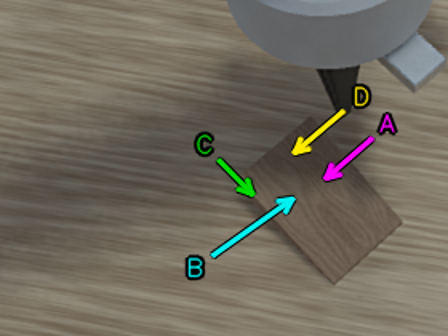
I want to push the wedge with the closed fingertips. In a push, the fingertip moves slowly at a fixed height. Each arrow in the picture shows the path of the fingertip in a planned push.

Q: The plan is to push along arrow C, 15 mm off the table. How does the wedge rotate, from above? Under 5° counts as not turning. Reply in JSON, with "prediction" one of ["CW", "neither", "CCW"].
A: {"prediction": "CCW"}
